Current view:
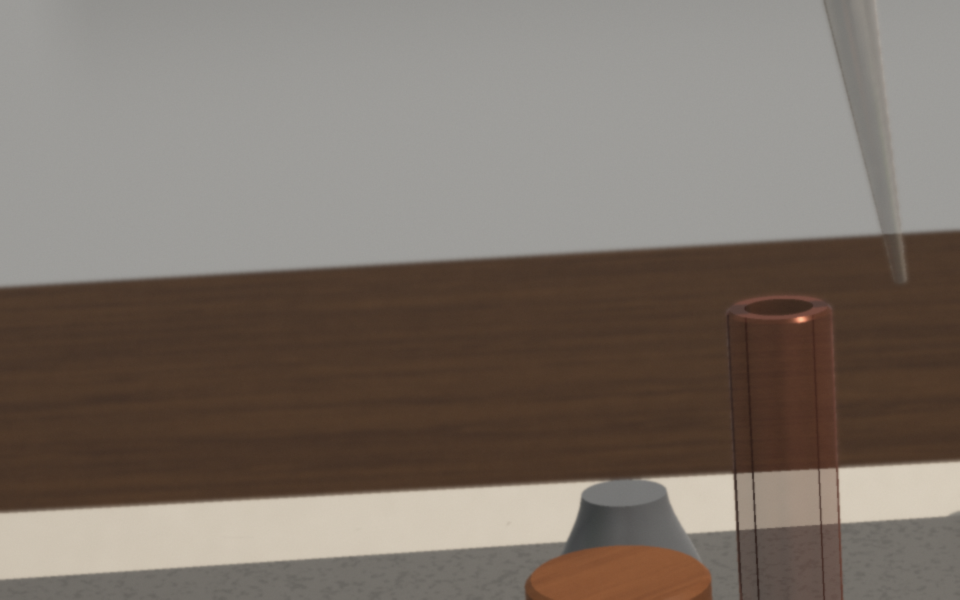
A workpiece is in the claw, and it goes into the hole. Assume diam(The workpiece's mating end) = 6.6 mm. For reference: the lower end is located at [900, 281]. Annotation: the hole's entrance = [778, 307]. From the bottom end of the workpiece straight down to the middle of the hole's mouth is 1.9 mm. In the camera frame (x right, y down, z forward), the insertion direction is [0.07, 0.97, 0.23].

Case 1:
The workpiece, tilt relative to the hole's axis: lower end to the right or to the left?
right
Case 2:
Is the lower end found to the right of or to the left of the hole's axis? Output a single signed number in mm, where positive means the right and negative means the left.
12.6
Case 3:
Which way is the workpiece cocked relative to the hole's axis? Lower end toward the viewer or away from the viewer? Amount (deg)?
10.5° away
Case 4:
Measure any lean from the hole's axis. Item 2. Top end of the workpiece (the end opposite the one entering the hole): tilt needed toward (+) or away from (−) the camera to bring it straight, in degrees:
-10.5°
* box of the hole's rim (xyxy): [744, 298, 813, 315]
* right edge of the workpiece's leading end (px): [907, 280]
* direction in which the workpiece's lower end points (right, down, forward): [0.23, 0.90, 0.38]
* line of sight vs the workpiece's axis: 66.0°
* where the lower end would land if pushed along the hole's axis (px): [901, 299]
